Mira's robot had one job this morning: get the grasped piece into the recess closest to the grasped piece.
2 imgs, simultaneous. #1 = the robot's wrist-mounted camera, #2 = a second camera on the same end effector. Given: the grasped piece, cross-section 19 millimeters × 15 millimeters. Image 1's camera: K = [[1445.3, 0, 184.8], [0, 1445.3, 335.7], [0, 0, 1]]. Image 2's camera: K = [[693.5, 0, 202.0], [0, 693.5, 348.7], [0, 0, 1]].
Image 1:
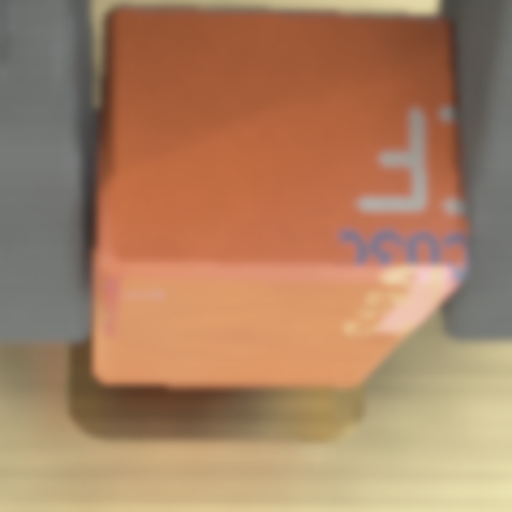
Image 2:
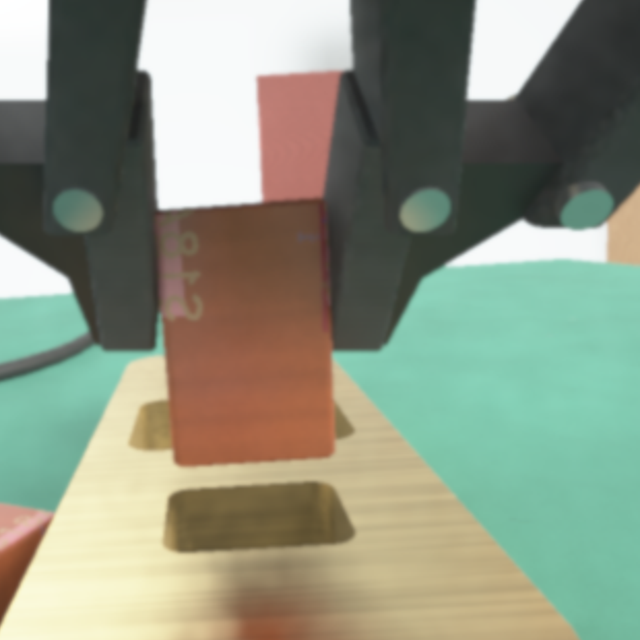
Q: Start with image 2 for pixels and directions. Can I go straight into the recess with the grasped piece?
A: Yes. It's lined up and straight, so guide it straight in.

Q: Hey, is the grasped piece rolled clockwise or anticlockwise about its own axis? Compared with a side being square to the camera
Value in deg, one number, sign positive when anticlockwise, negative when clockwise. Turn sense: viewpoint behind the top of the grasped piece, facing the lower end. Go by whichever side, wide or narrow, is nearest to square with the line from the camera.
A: 2.8
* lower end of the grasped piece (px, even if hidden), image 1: [228, 283]
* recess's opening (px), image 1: [216, 318]
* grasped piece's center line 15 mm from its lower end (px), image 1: [252, 221]
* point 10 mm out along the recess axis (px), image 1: [228, 287]
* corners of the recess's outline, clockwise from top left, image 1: [68, 197], [360, 203], [367, 442], [64, 439]
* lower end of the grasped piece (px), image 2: [250, 443]
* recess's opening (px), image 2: [254, 513]
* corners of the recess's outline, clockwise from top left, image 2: [168, 489], [331, 479], [361, 543], [160, 554]
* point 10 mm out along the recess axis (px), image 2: [250, 439]
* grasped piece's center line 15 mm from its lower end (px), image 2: [243, 326]
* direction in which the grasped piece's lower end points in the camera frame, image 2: [0.07, 0.98, 0.20]
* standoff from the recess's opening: 9.6 mm
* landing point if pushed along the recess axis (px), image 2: [254, 514]
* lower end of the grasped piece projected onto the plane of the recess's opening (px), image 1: [216, 314]

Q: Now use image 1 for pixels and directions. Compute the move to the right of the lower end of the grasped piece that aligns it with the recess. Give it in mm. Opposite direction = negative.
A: -0.1
